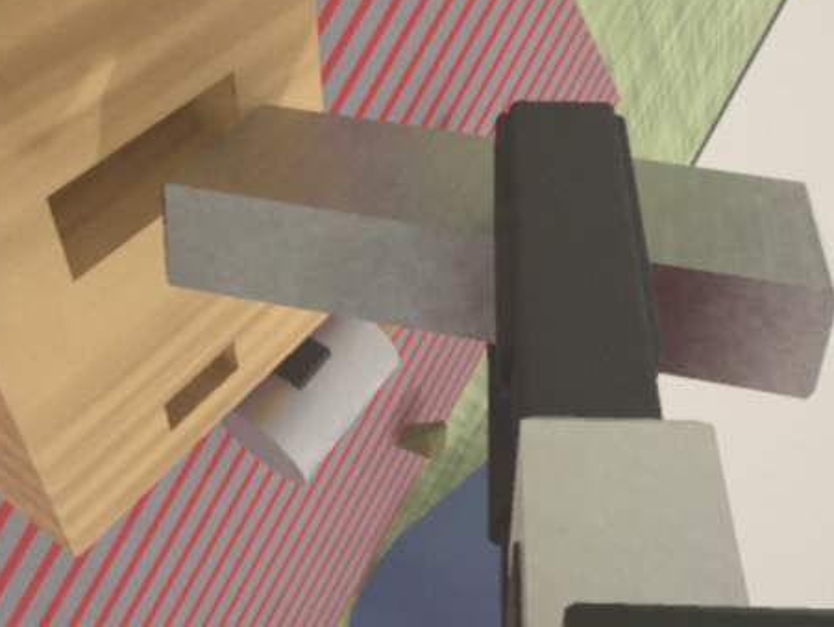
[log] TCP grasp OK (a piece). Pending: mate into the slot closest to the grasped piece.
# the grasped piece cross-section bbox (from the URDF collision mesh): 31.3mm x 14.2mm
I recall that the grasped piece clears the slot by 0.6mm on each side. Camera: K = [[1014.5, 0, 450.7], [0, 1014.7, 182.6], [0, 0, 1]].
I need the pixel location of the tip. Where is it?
[212, 186]

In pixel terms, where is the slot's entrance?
[156, 172]

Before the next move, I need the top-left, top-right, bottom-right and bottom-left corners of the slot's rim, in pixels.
[45, 197], [233, 70], [244, 152], [73, 282]

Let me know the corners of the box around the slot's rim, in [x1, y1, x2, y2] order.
[45, 70, 244, 282]

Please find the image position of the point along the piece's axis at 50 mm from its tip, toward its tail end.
[572, 244]

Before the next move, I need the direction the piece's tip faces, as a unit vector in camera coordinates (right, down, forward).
[-0.98, -0.15, 0.16]

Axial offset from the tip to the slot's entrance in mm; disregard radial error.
6 mm

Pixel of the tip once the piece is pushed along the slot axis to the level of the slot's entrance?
[181, 168]

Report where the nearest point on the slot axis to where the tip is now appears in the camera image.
[188, 191]

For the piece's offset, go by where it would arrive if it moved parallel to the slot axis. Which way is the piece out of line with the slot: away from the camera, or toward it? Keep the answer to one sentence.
It is out of line away from the camera.

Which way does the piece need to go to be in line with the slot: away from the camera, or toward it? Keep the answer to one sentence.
It needs to go toward the camera.

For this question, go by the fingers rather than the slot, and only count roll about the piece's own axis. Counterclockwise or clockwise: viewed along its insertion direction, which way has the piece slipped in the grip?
It has slipped clockwise in the grip.

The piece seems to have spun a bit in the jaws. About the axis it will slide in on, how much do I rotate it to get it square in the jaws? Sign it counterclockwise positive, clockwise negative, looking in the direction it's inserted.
18.5°

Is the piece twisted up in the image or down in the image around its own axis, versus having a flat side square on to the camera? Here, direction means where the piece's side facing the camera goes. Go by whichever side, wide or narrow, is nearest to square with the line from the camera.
down

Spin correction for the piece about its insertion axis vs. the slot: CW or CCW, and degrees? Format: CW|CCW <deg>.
CCW 18.6

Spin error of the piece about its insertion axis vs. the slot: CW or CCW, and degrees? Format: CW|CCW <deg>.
CW 18.6

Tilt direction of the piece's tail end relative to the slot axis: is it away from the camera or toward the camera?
away

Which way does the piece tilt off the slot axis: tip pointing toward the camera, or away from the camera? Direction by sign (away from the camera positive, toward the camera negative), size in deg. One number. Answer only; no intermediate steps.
-11.1

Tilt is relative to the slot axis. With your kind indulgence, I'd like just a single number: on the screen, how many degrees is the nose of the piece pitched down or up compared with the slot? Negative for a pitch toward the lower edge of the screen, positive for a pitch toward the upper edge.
-19.3°

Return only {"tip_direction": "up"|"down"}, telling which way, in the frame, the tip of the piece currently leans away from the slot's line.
{"tip_direction": "down"}
